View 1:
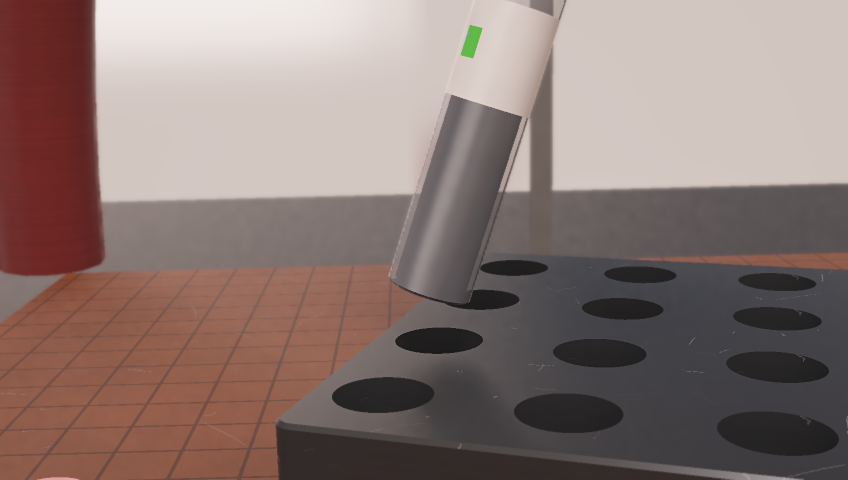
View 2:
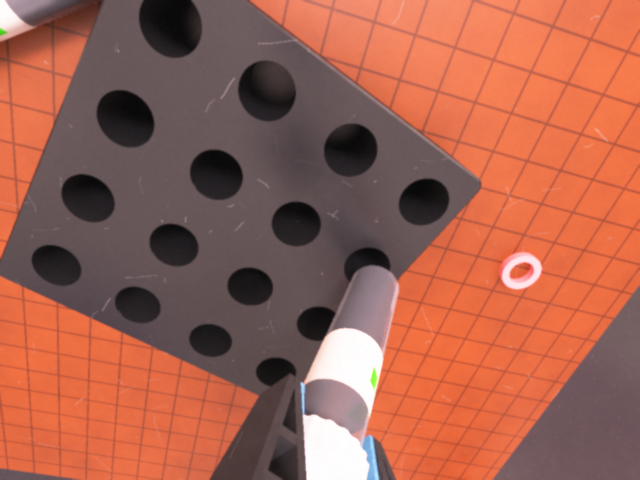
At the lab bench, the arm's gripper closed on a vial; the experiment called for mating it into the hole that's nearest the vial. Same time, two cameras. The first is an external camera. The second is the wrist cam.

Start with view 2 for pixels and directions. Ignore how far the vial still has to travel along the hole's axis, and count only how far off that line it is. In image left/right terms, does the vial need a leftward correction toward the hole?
Yes
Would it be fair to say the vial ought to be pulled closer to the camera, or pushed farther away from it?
pulled
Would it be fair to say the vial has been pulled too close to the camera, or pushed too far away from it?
pushed
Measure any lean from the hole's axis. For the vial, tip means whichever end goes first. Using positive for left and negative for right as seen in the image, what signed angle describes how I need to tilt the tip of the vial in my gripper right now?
17.0°
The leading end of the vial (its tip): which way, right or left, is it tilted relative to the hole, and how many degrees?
Right, 17.0°
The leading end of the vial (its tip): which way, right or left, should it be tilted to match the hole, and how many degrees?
Left, 17.0°
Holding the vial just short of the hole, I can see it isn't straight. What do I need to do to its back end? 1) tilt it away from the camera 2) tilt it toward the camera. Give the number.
1
